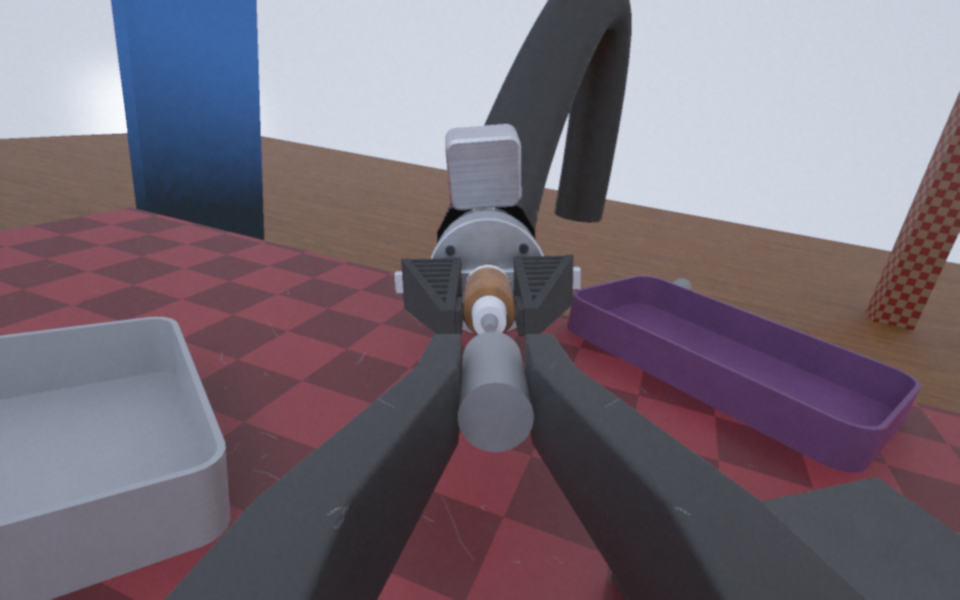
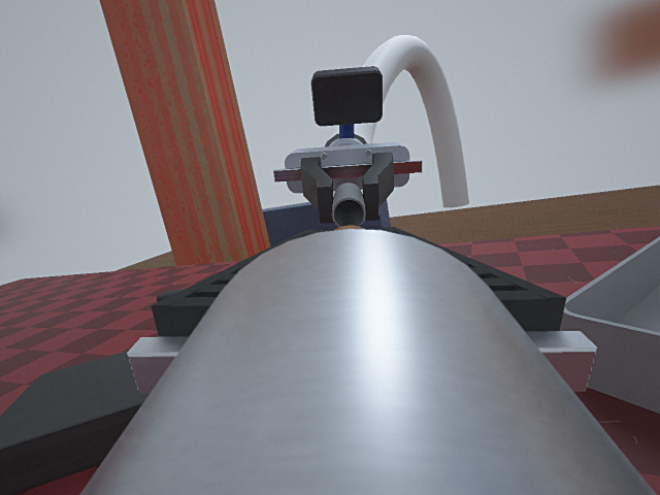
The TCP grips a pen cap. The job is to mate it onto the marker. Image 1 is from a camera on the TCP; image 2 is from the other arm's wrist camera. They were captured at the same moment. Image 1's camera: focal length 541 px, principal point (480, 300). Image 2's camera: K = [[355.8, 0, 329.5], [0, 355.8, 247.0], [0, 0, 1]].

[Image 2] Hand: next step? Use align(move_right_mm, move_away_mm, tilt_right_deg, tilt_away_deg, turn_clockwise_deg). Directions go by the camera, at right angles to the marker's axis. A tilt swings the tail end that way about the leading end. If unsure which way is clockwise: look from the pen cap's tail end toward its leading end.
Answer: align(0.2, -0.1, 0, 0, 0)
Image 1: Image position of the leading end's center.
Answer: (492, 358)
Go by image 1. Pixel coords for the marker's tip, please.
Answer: (489, 329)
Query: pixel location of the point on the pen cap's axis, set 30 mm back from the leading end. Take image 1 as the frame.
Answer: (494, 405)
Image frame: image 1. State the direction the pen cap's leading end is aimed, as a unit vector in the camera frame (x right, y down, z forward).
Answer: [0.00, -0.24, 0.97]
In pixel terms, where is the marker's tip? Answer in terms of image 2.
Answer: (349, 233)
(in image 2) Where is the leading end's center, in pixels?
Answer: (348, 214)
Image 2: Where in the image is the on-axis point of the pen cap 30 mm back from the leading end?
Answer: (348, 199)
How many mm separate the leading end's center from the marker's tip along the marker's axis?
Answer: 27.5 mm
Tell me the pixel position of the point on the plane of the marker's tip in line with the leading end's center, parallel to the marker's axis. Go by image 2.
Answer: (349, 233)
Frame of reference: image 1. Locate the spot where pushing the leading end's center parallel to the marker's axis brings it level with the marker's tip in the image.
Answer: (490, 329)
